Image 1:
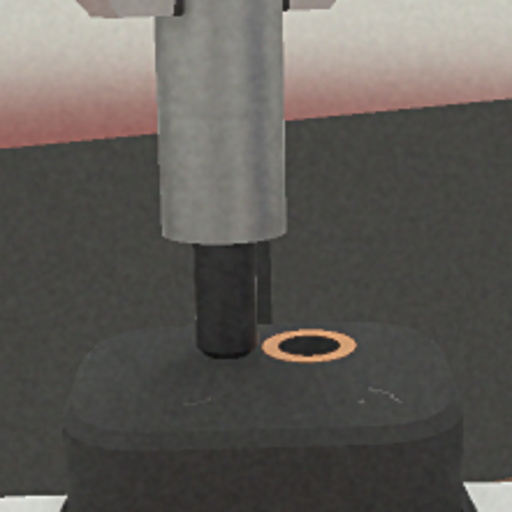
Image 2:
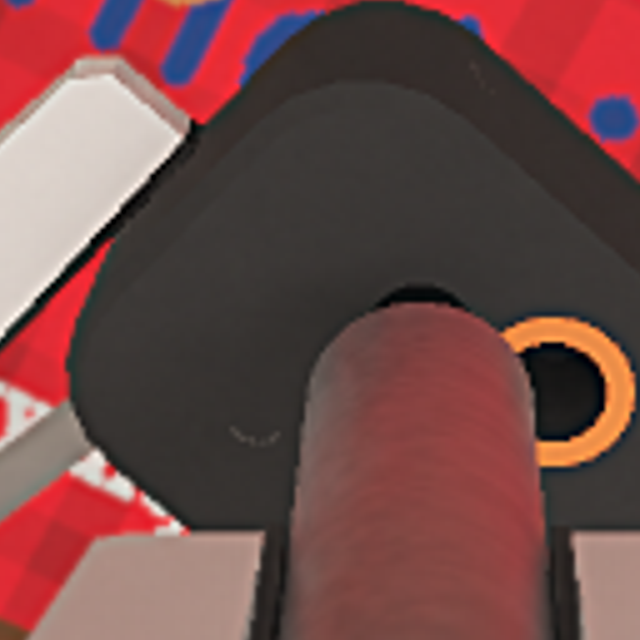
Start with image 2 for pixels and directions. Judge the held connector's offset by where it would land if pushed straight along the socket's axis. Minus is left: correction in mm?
7.0 mm
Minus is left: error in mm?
-7.0 mm
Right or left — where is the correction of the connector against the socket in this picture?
Right
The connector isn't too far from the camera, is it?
No, it isn't.
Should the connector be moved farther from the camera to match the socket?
Yes
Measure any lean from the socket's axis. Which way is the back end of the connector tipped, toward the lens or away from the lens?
Toward the lens
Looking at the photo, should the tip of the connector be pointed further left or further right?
It should be pointed further right.
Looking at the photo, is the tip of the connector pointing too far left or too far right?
It's pointing too far left.
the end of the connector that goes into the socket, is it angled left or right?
left
